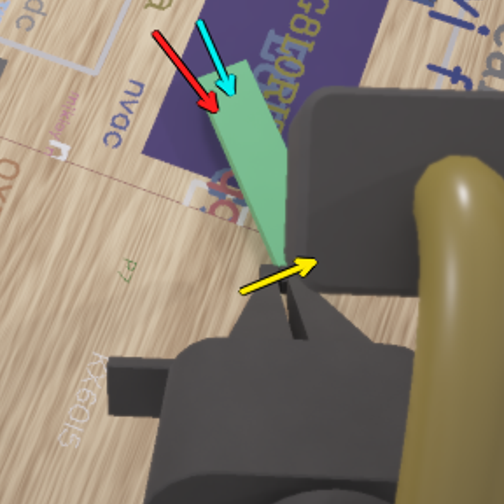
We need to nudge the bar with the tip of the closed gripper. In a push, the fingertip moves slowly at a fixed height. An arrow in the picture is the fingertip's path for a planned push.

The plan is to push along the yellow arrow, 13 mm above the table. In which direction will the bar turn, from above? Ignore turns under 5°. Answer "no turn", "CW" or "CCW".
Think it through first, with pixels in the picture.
The push goes from (242, 291) to (312, 262).
In the picture, it goes mostly right.
The center of mass is at (264, 171).
The push's line passes below the center of mass.
Pushing right, below the center of mass, turns it counterclockwise.
Answer: CCW
